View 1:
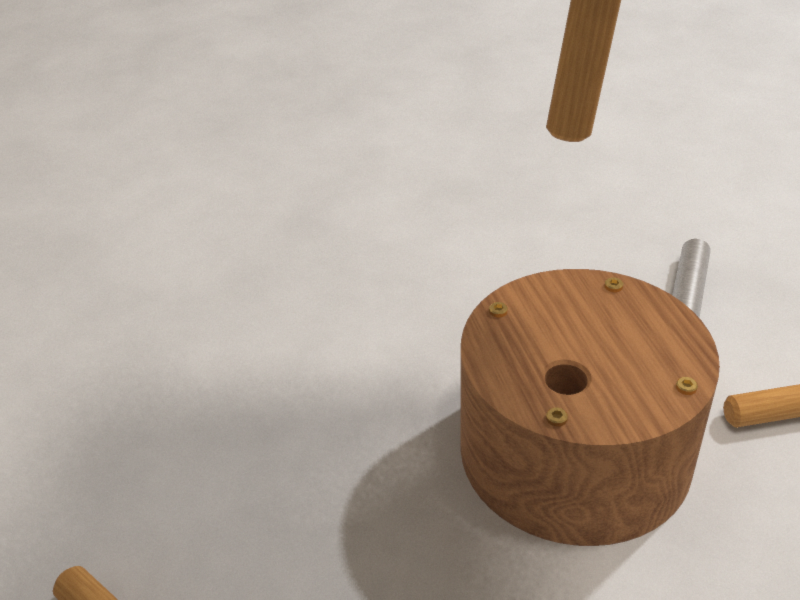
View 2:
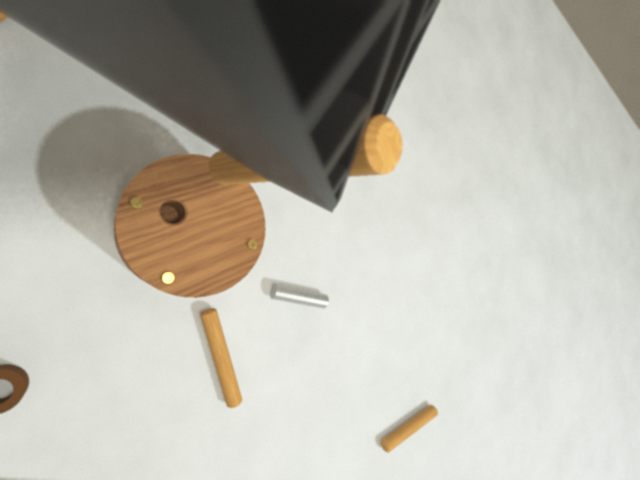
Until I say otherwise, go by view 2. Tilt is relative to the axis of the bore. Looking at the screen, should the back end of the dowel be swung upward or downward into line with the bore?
upward
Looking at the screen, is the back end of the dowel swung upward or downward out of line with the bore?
downward
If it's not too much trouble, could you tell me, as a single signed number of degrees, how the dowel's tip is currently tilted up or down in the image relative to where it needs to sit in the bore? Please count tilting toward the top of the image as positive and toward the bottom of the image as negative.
+7.3°
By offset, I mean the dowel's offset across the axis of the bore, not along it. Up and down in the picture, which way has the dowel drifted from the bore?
Up
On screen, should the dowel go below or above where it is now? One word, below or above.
below
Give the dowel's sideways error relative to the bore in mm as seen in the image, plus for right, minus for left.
+3.1 mm
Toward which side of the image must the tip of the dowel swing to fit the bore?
Right
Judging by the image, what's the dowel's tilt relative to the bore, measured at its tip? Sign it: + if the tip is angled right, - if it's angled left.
-10.8°
